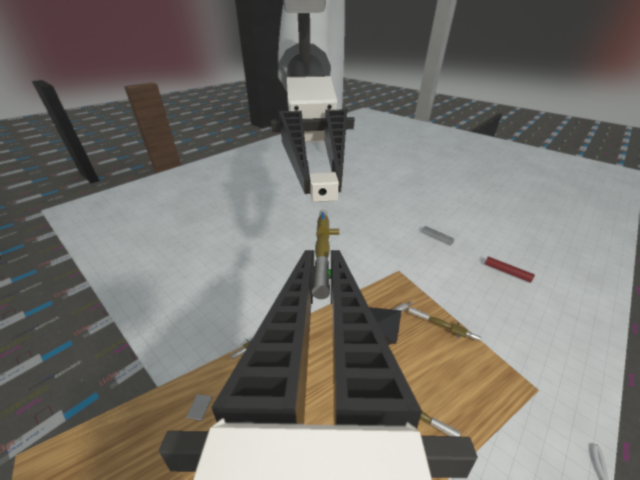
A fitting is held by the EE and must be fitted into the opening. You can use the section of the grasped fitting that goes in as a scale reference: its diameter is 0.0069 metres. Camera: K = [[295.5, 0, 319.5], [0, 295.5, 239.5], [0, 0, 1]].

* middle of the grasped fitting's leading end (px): (323, 213)
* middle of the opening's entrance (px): (322, 191)
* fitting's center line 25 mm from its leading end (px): (323, 228)
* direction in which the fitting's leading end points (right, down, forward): [0.02, -0.51, 0.86]
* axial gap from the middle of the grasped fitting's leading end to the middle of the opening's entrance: 21.0 mm
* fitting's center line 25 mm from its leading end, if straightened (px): (327, 232)
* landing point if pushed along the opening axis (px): (320, 199)
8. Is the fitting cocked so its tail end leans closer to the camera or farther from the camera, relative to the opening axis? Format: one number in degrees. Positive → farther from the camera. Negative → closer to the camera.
-9
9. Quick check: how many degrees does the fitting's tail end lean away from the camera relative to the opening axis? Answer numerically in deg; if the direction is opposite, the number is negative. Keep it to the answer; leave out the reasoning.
-9
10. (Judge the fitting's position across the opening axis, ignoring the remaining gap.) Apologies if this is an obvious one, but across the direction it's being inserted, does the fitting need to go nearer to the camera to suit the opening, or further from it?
nearer
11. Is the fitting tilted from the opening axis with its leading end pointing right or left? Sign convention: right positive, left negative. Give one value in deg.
+6
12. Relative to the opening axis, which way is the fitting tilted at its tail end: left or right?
left
